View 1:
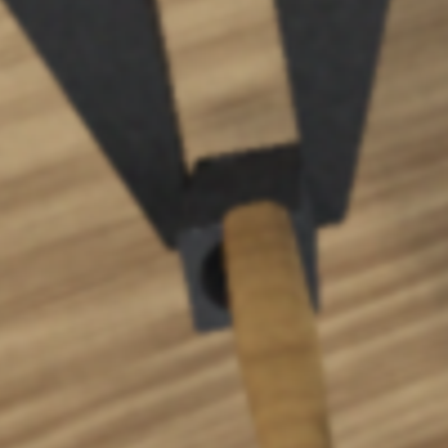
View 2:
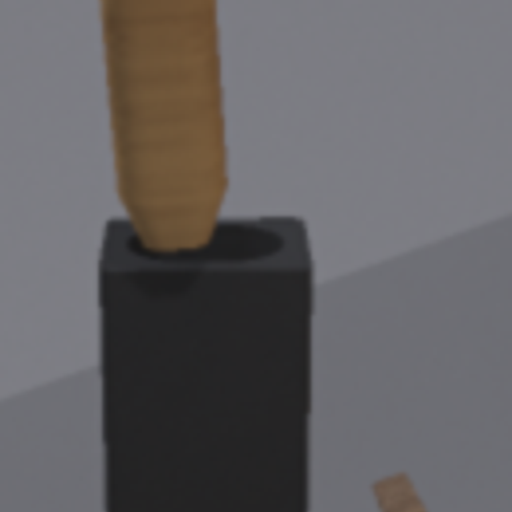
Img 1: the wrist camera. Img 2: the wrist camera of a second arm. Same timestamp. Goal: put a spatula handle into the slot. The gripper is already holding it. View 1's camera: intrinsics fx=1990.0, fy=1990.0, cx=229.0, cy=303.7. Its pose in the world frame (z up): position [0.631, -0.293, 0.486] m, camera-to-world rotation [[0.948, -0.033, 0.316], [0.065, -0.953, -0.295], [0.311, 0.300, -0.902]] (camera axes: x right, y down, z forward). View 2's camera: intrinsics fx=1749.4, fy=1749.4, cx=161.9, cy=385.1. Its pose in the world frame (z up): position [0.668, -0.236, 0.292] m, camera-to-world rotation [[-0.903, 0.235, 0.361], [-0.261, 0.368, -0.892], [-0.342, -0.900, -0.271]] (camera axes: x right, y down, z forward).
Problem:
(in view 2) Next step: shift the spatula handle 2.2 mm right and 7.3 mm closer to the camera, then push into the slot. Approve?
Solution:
No. That move goes the wrong way. Tilt the spatula handle's rear end 4° right, pivoting on its leading end. Move the spatula handle 2.2 mm right and 7.3 mm farther from the camera. Then slide it straight in.
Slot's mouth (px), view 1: (248, 273)
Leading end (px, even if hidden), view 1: (255, 219)
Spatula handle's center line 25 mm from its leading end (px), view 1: (264, 270)
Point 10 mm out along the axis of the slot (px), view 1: (247, 297)
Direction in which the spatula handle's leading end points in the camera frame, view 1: [-0.03, -0.26, 0.96]
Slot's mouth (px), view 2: (205, 242)
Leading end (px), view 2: (176, 241)
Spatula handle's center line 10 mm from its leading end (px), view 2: (166, 108)
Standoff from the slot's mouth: 2.4 mm
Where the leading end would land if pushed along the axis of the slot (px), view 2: (176, 273)
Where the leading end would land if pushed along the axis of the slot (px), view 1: (255, 214)
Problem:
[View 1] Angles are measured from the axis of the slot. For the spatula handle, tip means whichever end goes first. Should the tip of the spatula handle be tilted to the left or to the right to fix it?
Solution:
The tip should be tilted to the right.
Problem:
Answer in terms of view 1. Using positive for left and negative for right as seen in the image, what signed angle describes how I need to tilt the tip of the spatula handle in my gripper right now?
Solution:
-3°
